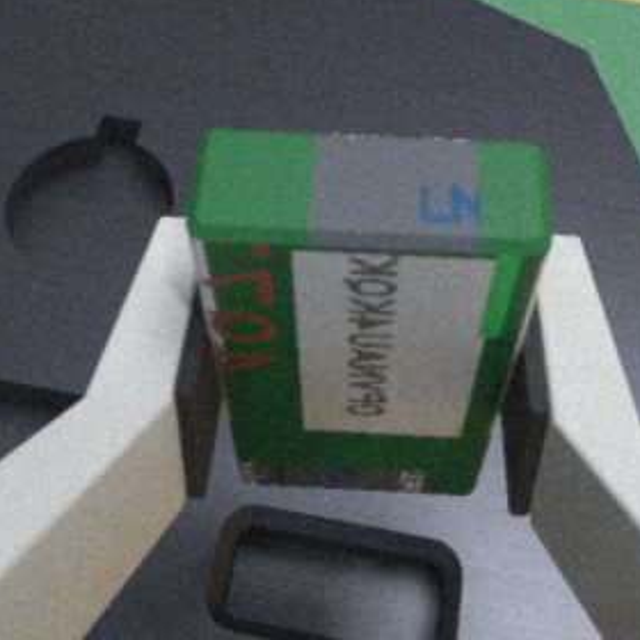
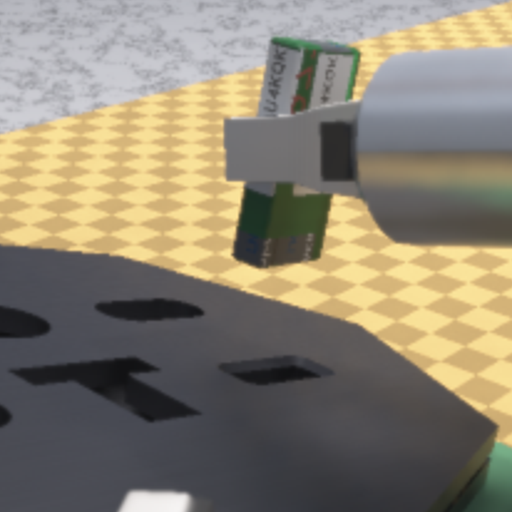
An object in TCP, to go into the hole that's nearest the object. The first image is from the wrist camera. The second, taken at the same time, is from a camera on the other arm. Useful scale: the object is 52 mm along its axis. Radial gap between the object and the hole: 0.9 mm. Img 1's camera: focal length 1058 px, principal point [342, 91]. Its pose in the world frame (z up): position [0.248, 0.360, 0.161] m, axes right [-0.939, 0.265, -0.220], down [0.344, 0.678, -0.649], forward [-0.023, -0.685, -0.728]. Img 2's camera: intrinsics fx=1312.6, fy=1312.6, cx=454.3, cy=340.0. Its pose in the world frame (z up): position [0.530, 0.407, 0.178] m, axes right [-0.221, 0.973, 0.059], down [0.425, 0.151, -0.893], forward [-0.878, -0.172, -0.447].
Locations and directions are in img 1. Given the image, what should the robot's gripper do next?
Turn the object 7° clockwise, as seen from its tail end. Shift the object 0.7 mm left and 7.3 mm closer to the camera. Then guide it straight in.

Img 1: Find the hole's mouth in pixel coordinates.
[335, 583]

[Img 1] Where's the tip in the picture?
[359, 448]

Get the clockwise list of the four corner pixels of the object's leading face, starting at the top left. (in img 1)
[254, 408], [466, 419], [468, 491], [247, 479]

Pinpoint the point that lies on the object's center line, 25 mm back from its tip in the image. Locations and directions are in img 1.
[363, 349]

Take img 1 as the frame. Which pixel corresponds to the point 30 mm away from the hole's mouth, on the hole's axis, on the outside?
[345, 502]

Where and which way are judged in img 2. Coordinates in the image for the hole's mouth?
[277, 369]

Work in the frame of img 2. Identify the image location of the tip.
[276, 259]

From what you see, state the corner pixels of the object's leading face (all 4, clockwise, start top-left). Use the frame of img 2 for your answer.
[233, 259], [293, 250], [317, 260], [258, 269]

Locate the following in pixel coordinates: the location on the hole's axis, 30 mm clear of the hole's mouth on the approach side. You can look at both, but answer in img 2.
[301, 248]

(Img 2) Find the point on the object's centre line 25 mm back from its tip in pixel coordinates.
[296, 157]

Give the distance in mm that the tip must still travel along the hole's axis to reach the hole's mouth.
25.2 mm

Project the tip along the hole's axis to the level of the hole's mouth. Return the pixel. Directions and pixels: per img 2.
[257, 359]

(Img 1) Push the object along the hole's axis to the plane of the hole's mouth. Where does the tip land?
[349, 522]
